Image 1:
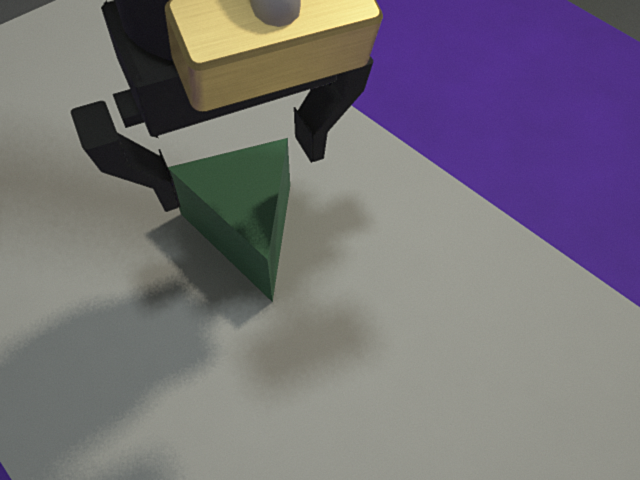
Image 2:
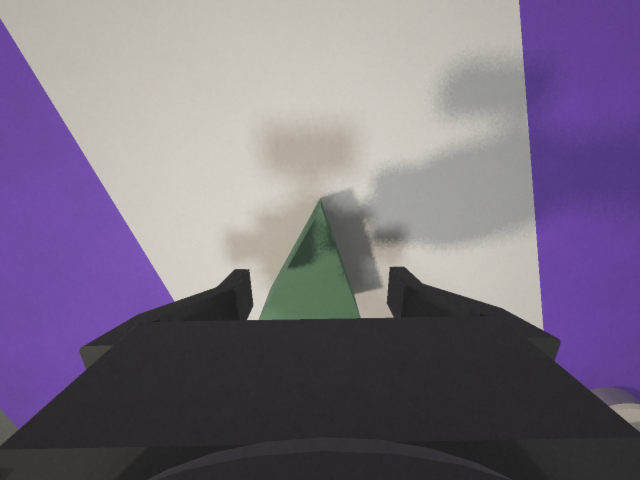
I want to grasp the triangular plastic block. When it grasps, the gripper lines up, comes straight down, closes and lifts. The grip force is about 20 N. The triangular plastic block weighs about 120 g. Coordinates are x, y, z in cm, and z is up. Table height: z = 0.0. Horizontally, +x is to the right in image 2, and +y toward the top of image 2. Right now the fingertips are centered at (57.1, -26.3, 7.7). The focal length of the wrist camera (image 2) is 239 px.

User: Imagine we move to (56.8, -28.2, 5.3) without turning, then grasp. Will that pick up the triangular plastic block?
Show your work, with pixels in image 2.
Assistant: Open fingertips: (260, 295) and (370, 294)
Their height above the table: 5.3 cm
Way in: clear.
Between the pads: nothing. They close 1.0 cm short of it.
Answer: No.

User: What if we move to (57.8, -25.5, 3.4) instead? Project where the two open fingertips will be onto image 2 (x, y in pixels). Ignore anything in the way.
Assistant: (279, 245) and (381, 243)

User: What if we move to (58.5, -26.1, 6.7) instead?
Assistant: (283, 276) and (410, 274)

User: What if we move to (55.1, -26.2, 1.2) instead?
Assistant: (248, 245) and (339, 243)

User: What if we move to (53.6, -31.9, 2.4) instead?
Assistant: (231, 317) and (318, 316)

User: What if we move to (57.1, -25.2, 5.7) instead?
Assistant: (259, 253) and (379, 251)

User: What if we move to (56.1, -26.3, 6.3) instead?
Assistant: (241, 275) and (364, 273)

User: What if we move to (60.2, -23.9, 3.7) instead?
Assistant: (314, 223) and (422, 221)
